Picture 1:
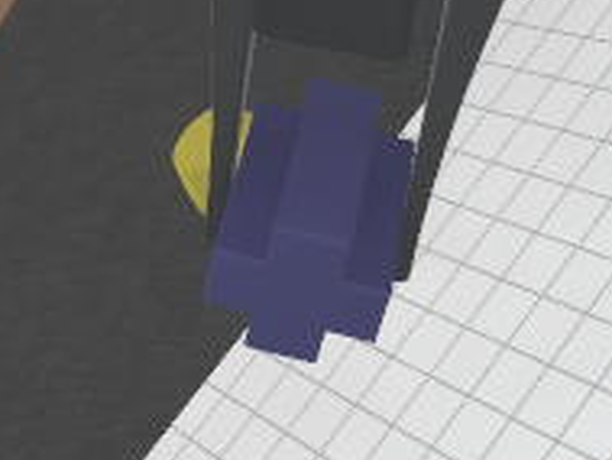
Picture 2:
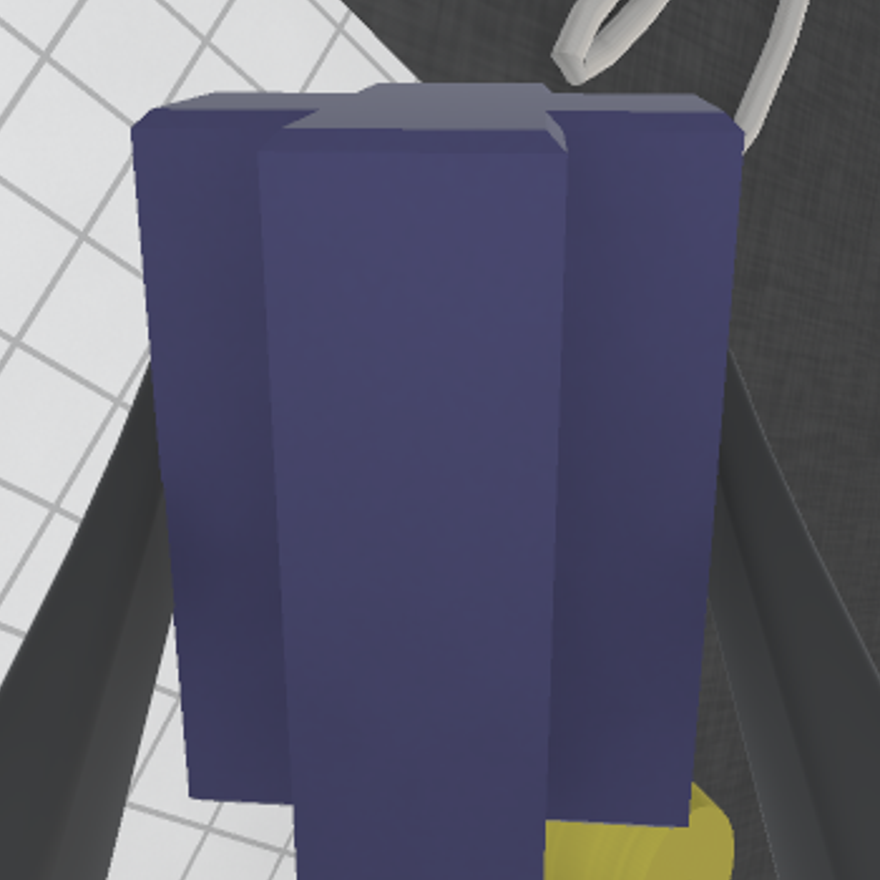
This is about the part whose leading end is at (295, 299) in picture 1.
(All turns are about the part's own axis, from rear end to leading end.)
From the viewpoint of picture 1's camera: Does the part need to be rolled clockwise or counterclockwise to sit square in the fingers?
Counterclockwise
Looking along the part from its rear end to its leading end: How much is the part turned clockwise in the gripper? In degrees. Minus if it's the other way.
-5
